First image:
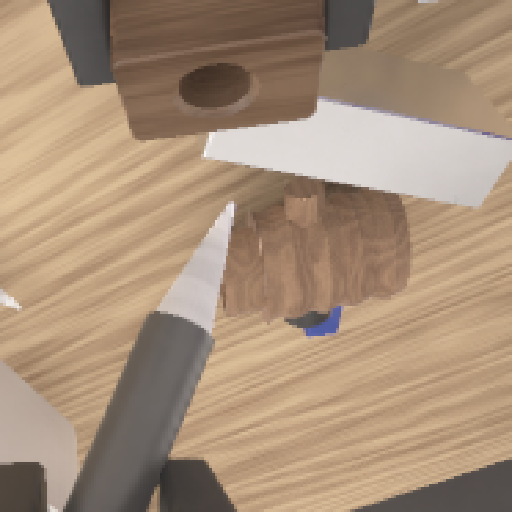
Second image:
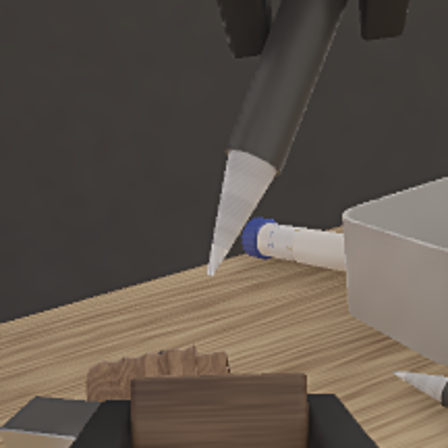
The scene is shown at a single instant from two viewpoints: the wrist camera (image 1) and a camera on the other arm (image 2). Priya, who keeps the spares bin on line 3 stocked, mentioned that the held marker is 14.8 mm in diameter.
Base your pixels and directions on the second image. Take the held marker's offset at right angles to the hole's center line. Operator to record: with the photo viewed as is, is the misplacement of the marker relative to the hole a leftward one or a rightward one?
Leftward
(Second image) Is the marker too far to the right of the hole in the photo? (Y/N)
N
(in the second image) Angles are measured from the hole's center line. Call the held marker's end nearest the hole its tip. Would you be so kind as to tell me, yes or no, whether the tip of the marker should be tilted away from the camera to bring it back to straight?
No
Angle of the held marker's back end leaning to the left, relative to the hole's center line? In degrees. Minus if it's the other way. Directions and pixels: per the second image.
-23
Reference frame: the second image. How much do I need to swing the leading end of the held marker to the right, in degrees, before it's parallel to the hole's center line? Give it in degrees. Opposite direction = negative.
23
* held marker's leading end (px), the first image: [232, 204]
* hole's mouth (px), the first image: [215, 92]
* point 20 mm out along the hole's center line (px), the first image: [220, 181]
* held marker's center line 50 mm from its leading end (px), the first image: [140, 425]
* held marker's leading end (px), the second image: [209, 275]
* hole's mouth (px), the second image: [221, 375]
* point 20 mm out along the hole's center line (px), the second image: [219, 296]
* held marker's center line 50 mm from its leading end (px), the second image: [284, 80]
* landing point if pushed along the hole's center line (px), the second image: [213, 375]
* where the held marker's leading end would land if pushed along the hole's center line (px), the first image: [225, 90]
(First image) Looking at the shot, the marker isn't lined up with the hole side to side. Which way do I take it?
Left
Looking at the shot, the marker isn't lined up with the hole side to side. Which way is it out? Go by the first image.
Right
